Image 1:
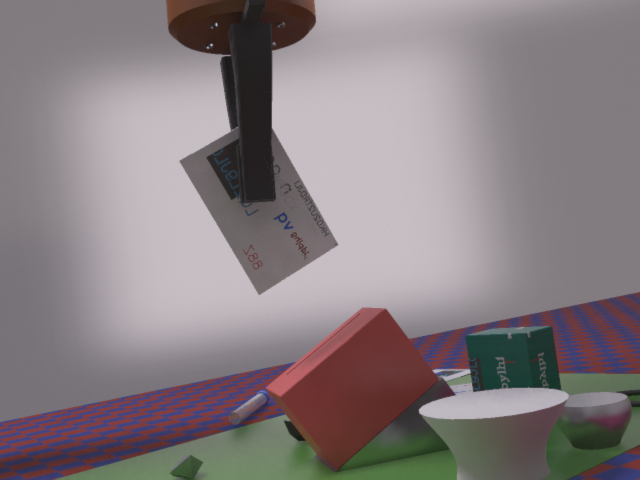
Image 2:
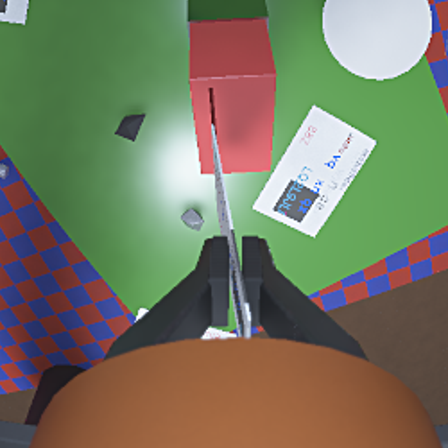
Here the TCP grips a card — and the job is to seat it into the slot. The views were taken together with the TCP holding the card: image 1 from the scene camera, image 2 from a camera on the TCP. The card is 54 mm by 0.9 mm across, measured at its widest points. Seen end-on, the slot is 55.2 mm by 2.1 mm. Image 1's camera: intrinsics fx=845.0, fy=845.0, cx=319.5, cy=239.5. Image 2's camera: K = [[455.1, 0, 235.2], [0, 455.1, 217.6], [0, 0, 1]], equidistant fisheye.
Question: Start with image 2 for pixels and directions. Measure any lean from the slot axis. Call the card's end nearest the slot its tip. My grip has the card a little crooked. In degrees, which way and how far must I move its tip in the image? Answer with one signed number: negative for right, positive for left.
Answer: -6°

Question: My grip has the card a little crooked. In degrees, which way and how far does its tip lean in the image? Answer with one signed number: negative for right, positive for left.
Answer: 6°

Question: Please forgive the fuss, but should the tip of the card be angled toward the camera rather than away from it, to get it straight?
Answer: Yes

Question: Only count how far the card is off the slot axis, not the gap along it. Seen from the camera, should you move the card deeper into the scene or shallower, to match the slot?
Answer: Deeper

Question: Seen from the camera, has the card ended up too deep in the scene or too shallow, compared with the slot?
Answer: Too shallow

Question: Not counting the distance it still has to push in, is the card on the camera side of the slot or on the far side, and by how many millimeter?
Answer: On the camera side, 14.5 mm.
